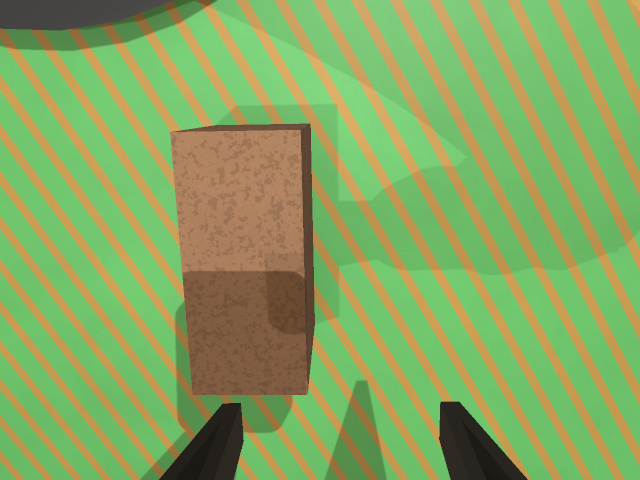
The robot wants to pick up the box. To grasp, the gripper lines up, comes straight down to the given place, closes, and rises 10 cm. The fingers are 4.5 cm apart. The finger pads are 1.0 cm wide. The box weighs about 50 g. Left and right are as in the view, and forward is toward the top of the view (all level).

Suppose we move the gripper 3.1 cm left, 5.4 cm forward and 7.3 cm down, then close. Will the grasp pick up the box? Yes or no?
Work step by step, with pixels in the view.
Open fingertips: (184, 155) and (316, 151)
Their height above the table: 3.7 cm
Way in: clear.
The fingers overlap it by 2.2 cm from their tips.
Width at the pads: 3.8 cm
Once gripped, the pads press on it head-on.
Weight: about 50 g
Center of mass: (256, 247), 3.5 cm horizontally from the middle of where it's gripped
The pads can hold that.
Answer: Yes

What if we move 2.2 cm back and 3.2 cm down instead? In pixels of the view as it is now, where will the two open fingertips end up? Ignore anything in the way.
(263, 423) and (415, 422)

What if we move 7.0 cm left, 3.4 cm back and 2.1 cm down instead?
(20, 479) and (173, 479)

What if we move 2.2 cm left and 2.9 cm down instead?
(183, 361) and (341, 359)

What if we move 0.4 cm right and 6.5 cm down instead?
(284, 314) and (414, 312)

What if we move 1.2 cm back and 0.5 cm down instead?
(247, 454) and (433, 453)

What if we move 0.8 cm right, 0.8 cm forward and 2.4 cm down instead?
(286, 345) and (454, 343)

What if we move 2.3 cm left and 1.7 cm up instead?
(115, 469) and (340, 468)

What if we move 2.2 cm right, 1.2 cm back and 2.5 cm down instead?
(336, 409) and (498, 408)
